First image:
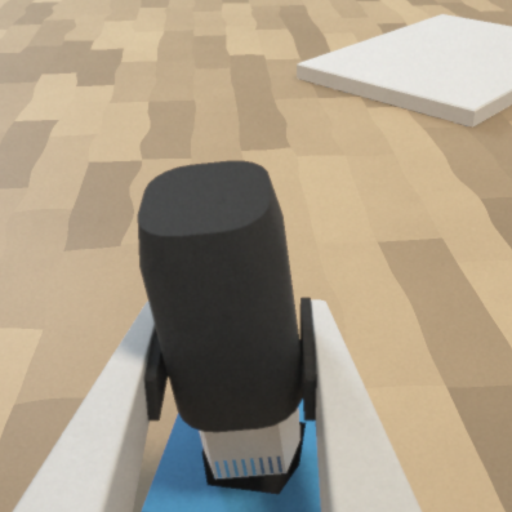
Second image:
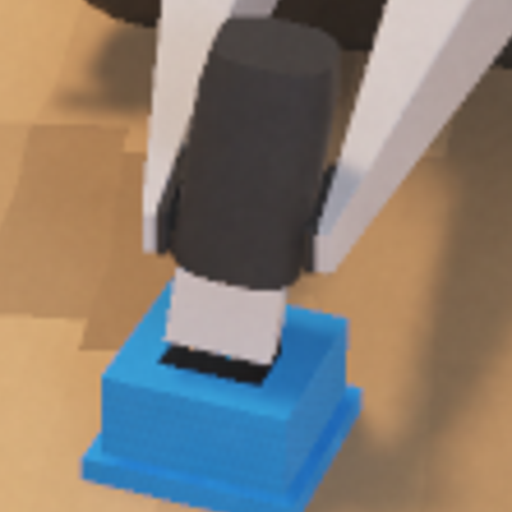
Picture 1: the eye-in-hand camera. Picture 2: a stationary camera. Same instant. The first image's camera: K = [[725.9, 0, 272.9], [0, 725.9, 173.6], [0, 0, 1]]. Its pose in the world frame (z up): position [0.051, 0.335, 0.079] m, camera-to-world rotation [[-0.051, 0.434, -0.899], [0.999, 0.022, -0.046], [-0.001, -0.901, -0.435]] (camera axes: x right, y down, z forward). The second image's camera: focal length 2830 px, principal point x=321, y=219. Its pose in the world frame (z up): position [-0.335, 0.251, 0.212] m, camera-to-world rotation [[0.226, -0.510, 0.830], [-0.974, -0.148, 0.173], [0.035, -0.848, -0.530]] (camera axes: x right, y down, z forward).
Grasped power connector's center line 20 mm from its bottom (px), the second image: x=249, y=200
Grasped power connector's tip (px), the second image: x=226, y=329
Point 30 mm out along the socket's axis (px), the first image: x=248, y=285
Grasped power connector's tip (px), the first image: x=251, y=437
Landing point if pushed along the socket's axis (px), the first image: x=252, y=451
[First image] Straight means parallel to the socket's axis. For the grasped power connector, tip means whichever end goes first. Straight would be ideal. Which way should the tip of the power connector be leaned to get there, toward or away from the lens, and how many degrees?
Toward the lens, 4.5°
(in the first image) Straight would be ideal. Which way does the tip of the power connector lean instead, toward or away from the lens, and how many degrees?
Away from the lens, 4.5°
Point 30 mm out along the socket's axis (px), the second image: x=230, y=156
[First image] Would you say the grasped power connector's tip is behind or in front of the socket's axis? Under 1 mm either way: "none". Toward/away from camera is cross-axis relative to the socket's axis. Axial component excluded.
none
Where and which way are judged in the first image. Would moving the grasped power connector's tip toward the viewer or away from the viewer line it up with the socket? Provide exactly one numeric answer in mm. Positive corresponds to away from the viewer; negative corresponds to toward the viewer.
0.0
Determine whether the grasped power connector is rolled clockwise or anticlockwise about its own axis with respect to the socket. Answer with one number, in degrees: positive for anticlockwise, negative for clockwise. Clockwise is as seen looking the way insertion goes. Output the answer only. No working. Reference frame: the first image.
8.9
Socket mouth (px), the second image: x=226, y=347
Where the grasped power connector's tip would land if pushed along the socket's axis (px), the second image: x=226, y=347
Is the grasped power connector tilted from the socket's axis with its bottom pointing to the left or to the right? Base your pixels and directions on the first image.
Right
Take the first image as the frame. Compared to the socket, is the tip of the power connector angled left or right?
Right.
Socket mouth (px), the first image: x=251, y=451
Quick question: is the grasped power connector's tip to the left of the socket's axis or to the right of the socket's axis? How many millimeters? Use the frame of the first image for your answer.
0.0 mm
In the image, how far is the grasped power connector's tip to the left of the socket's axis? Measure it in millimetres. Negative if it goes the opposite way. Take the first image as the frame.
0.0
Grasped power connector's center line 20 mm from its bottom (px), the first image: x=232, y=337
